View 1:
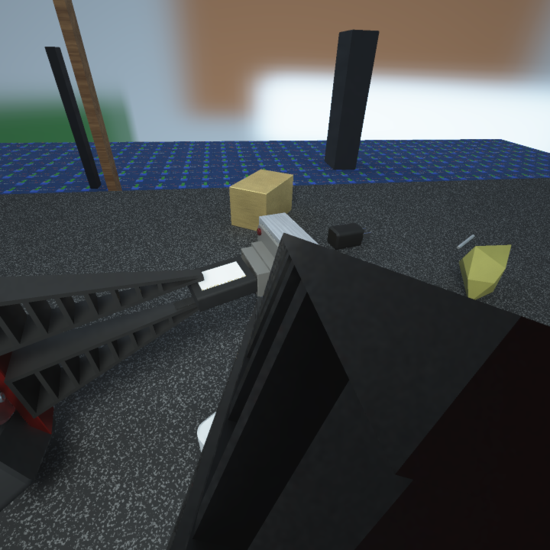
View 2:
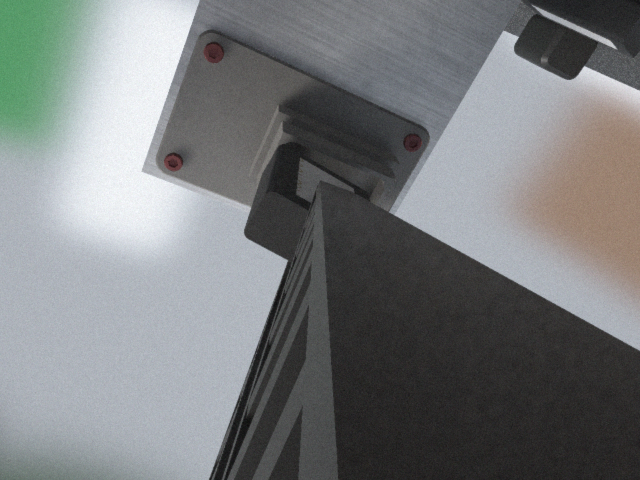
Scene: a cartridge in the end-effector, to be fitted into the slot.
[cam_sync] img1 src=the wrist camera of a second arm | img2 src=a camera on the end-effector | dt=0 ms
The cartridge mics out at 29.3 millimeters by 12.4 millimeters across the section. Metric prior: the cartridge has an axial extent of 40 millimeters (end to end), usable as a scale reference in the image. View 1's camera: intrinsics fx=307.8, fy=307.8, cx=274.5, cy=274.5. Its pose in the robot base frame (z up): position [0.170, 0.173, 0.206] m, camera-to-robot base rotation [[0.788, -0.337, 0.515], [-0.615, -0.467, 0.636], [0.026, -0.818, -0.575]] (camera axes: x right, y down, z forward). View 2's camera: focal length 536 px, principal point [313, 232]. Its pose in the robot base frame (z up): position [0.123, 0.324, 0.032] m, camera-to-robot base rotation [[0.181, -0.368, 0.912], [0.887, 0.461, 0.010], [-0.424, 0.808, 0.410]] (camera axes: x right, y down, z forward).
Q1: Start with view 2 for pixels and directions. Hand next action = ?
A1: Swing the cartridge's back end 3° to the right and 6° away from the viewer, pivoting on its leading end. Roll it 6° anticlockwise, as seen from its back end. Move the cartridge 3.3 mm to the right. Then push it straight in.

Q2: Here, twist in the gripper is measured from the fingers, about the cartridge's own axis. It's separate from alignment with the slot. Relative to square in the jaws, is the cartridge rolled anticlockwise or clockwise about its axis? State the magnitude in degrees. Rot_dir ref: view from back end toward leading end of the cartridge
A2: 10° clockwise

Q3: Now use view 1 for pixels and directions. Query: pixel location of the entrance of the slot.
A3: [249, 272]

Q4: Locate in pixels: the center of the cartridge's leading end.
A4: [248, 273]

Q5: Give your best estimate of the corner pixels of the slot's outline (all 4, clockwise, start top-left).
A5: [241, 251], [256, 275], [257, 293], [242, 269]

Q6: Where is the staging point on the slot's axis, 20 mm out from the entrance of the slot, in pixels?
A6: [221, 277]

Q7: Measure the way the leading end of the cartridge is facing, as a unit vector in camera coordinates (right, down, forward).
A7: [0.88, -0.30, 0.37]

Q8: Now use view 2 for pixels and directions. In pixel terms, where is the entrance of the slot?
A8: [326, 183]

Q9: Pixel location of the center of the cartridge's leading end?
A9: [315, 186]

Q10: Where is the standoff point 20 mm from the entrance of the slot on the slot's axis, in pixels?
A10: [333, 215]

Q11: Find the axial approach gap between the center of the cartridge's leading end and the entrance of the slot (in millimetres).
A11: 1.8

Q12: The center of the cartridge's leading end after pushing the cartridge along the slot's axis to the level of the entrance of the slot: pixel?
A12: [314, 183]

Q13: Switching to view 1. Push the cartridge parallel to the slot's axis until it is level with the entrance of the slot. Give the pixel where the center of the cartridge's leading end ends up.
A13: [250, 272]
